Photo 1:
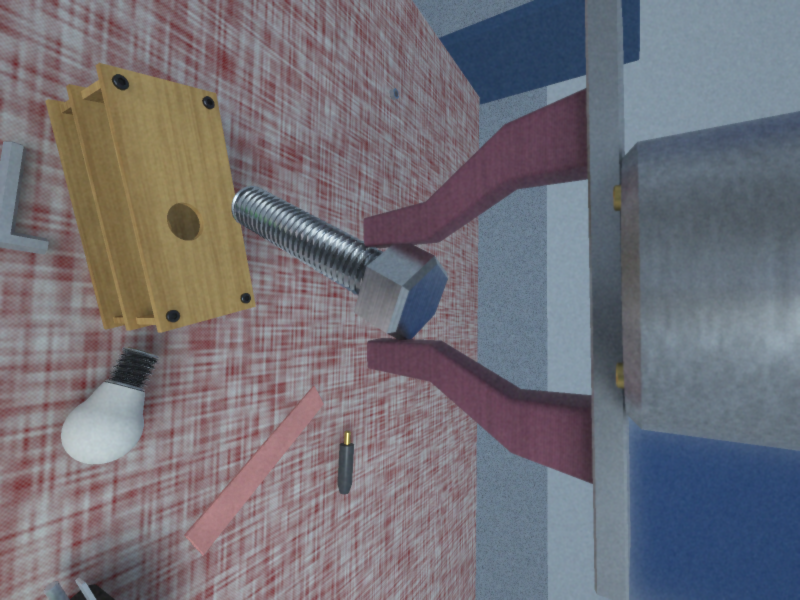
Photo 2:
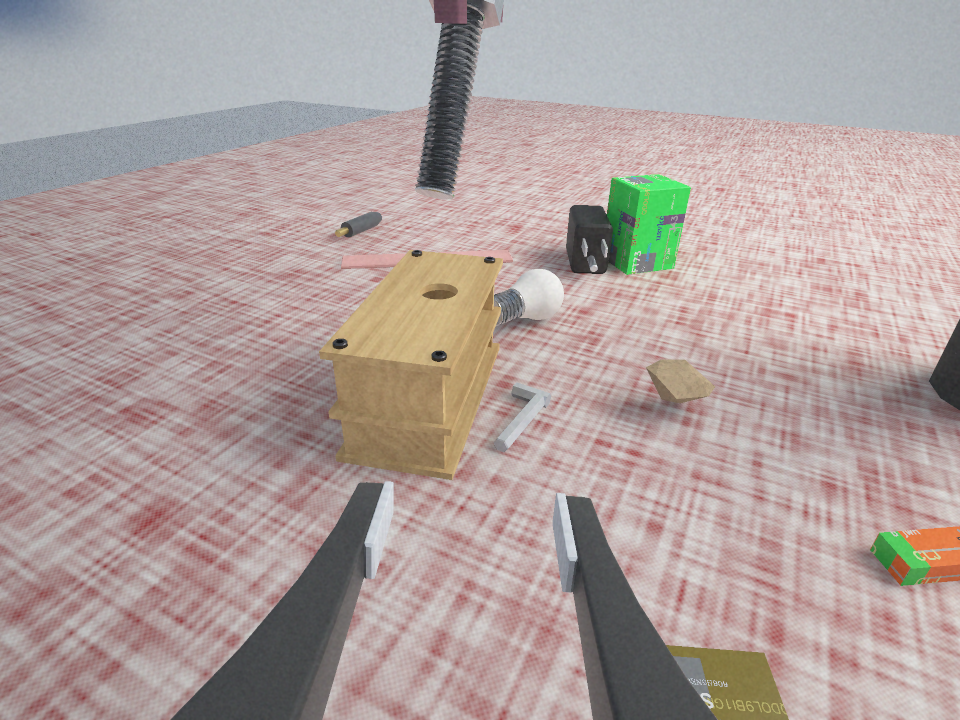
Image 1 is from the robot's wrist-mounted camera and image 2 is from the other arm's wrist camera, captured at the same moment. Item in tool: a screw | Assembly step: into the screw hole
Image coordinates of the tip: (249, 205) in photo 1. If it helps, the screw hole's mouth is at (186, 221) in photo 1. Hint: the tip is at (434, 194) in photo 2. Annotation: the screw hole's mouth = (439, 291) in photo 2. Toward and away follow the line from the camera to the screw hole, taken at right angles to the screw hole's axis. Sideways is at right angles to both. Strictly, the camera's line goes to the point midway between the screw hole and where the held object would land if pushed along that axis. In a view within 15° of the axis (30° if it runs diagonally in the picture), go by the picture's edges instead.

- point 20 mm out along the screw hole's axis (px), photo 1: (214, 216)
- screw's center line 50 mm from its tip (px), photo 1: (344, 259)
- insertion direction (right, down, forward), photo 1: [-0.86, 0.01, 0.52]
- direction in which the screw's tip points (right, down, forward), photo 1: [-0.78, -0.45, 0.44]
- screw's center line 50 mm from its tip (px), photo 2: (456, 61)
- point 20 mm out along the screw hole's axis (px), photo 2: (437, 246)
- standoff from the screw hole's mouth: 41.2 mm
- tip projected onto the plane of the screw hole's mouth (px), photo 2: (437, 292)
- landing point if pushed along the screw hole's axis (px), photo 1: (186, 218)

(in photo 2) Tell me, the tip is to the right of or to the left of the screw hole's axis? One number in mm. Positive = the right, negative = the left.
-0.8

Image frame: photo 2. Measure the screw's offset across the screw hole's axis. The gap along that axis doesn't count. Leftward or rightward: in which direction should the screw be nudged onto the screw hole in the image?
Rightward

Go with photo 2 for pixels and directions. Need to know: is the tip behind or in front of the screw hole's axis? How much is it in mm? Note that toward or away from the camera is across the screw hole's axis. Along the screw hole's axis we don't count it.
in front, 1.3 mm

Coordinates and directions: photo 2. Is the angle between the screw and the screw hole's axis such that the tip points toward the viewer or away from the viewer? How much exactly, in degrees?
toward, 25°

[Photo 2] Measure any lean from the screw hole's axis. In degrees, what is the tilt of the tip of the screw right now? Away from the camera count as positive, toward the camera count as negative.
-25°
